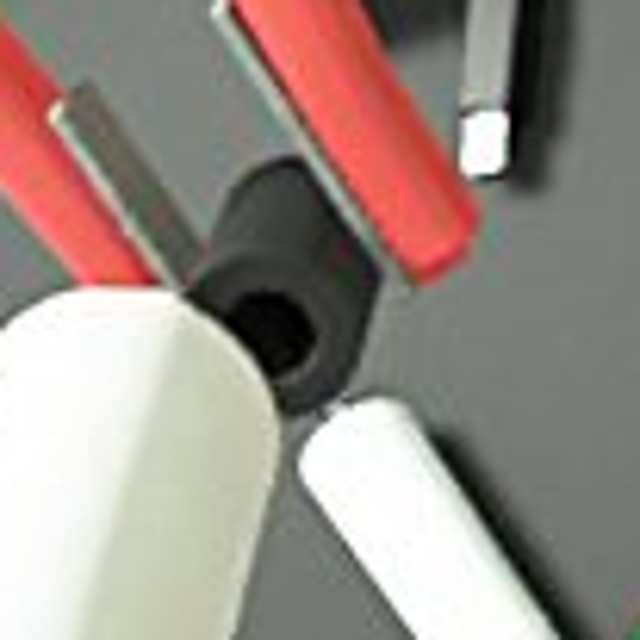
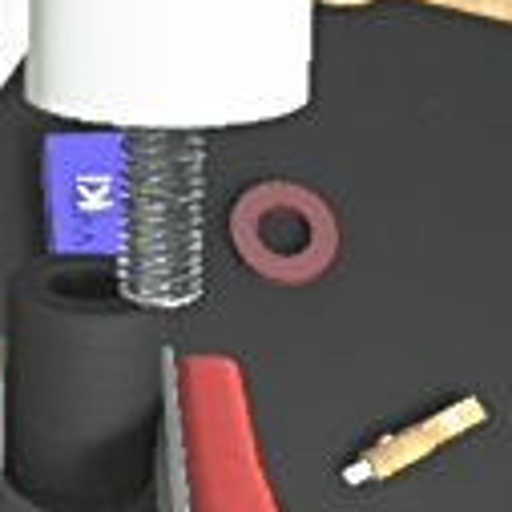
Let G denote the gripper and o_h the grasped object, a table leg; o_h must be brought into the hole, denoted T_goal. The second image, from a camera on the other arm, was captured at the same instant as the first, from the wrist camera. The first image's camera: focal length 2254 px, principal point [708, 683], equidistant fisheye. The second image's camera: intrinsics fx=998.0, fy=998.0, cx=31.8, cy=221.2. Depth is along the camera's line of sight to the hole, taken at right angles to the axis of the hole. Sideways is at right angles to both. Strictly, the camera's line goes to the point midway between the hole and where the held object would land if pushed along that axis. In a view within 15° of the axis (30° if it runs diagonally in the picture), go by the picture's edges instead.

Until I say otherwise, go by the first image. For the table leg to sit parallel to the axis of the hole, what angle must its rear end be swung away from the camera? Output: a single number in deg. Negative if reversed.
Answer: +1
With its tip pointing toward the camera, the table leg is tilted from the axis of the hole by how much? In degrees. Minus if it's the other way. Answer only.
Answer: -1
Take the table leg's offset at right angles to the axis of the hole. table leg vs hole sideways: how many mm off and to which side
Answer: 9 mm, left
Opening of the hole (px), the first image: [267, 337]
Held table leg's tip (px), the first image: [158, 330]
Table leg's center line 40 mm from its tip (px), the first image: [77, 571]
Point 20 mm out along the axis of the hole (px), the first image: [227, 446]
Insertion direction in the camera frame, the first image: [-0.01, -0.56, 0.83]
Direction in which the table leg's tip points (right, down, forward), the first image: [-0.07, -0.56, 0.83]
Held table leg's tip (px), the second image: [158, 290]
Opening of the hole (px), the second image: [87, 280]
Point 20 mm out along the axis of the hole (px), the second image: [96, 89]
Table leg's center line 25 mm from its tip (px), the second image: [164, 27]
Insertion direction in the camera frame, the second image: [-0.02, 0.93, 0.35]
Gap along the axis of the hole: 2 mm
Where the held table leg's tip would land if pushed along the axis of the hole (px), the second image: [157, 310]
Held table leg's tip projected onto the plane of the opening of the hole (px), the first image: [163, 320]
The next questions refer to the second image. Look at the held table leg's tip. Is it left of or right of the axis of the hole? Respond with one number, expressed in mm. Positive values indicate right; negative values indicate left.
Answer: +7
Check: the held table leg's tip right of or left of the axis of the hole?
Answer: Right
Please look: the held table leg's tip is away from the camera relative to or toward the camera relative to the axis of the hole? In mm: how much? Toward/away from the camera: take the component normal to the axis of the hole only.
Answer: Toward, 6 mm
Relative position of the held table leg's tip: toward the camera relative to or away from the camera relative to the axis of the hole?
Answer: Toward
